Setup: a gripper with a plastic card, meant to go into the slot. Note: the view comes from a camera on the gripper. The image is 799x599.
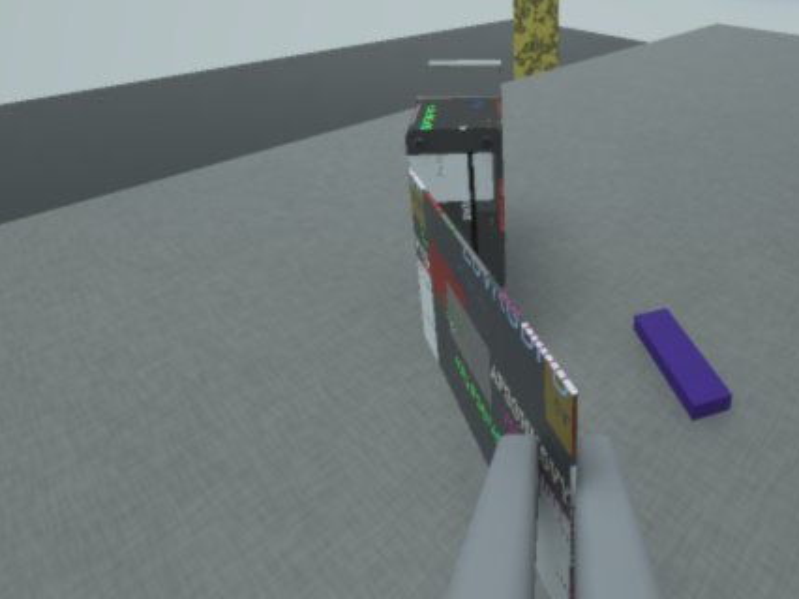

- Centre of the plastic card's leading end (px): (418, 256)
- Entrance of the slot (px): (473, 215)
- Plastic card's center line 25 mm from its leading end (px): (446, 306)
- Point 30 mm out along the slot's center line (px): (470, 259)
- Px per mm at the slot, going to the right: 2.5
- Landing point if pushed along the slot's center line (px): (437, 168)
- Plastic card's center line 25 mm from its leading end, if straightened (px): (405, 316)

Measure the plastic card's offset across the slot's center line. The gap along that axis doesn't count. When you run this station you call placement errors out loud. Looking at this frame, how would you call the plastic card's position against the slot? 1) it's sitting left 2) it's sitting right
1

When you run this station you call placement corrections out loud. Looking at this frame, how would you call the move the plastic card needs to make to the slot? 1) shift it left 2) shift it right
2

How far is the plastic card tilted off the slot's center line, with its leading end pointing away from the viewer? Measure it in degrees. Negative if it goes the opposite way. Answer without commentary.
5.4

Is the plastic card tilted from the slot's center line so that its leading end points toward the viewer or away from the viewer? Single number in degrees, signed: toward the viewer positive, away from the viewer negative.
-5.4

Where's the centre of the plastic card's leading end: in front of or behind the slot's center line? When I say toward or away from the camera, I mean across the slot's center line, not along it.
In front

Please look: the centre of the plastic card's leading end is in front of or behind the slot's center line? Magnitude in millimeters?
19 mm in front

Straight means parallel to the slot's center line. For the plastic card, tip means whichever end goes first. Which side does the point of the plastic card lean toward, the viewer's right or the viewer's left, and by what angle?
The viewer's left, 22.1°
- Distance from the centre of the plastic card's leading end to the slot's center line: 25 mm
